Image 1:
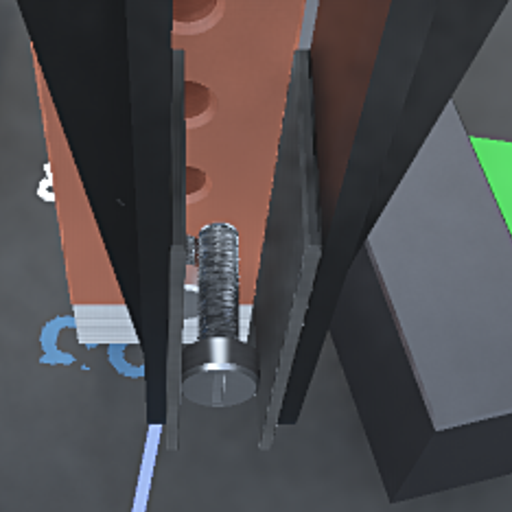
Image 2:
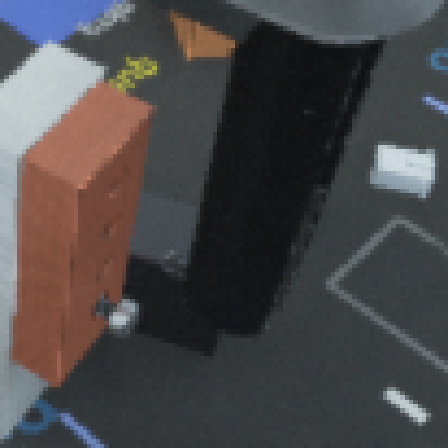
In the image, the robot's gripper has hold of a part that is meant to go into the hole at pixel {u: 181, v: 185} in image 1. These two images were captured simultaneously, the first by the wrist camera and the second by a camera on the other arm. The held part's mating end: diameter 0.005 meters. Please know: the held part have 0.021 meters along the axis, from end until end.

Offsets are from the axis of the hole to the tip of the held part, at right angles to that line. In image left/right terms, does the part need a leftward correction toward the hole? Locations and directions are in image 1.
Yes
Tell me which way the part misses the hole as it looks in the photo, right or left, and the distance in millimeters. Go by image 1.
Right, 4.6 millimeters
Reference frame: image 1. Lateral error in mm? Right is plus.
4.6 mm
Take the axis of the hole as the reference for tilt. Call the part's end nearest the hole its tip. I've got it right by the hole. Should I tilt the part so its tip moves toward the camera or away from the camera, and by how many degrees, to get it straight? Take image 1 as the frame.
Tip toward the camera, 3°
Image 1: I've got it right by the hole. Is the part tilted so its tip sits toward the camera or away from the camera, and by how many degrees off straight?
Tip away from the camera, 3°
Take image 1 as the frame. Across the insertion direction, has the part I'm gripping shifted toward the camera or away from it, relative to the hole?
It has shifted toward the camera.
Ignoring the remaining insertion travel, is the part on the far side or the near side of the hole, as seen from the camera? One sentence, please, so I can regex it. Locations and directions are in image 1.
It is on the near side.
